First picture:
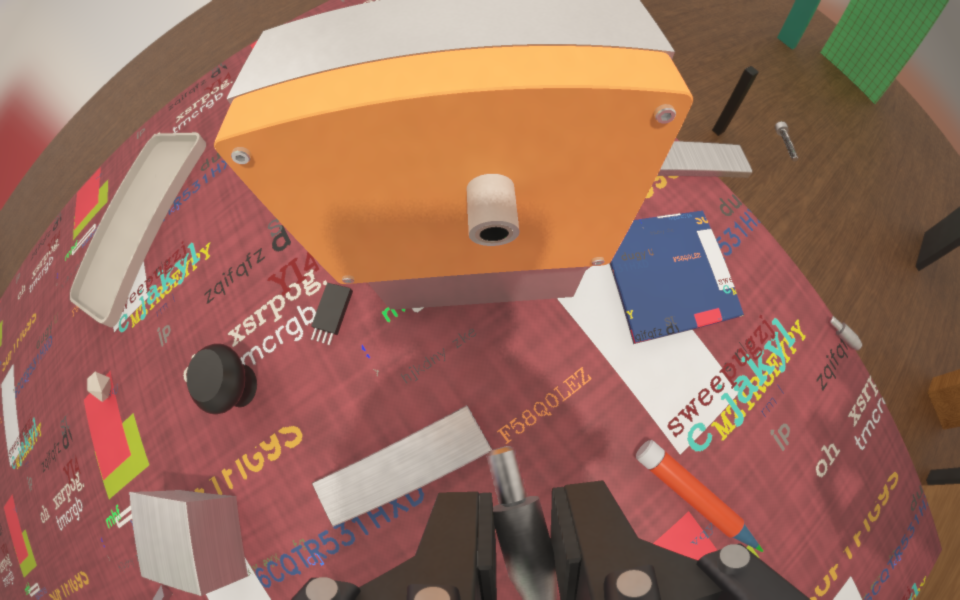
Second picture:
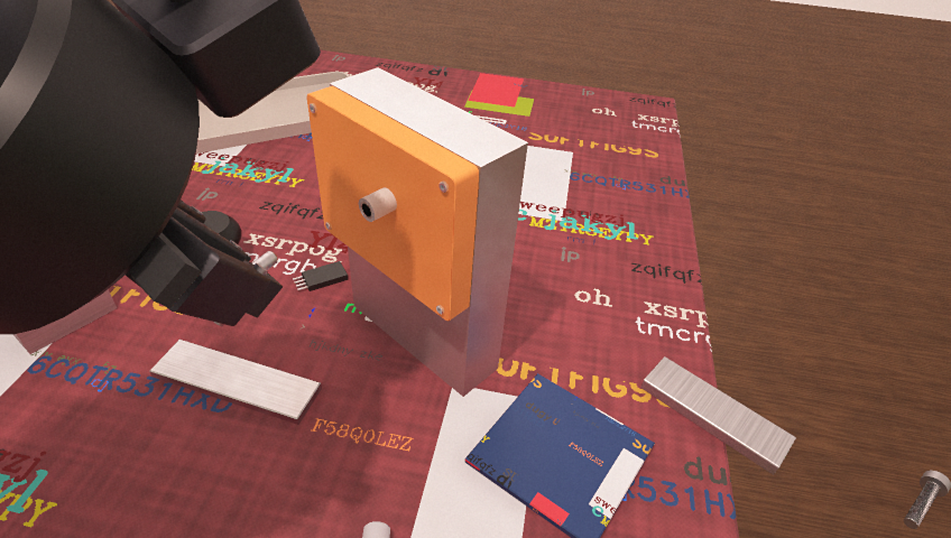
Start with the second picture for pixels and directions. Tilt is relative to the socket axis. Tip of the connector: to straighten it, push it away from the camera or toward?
Toward
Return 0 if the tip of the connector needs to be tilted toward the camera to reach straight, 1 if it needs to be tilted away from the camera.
0
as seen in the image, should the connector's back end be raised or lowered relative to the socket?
it should be raised.
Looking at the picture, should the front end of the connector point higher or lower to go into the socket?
lower
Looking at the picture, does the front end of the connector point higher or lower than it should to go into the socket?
higher
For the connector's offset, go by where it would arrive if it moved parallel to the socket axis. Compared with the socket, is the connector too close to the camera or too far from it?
Too far
